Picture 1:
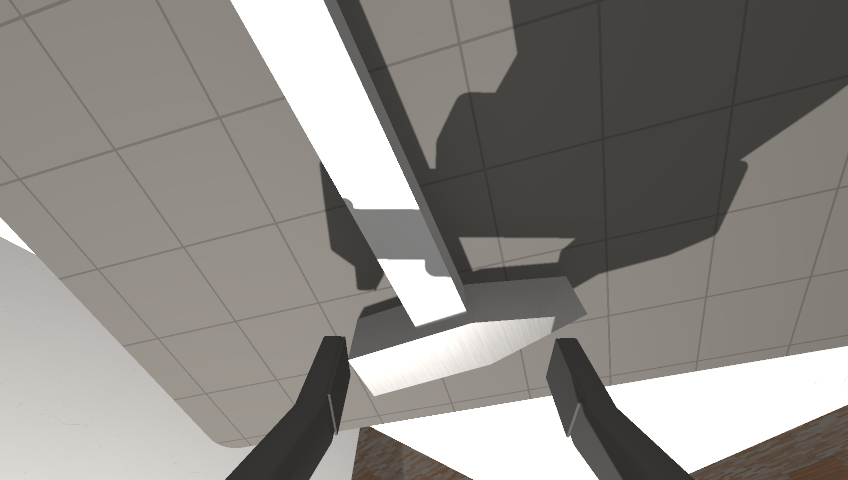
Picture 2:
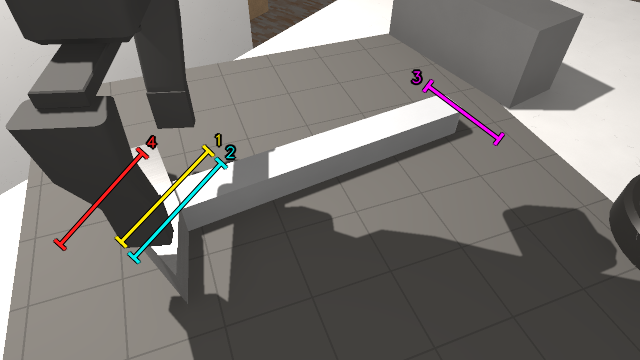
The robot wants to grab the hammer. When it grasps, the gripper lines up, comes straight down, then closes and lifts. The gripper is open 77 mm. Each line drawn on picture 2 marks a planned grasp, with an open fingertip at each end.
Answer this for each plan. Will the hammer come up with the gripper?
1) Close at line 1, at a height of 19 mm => Yes.
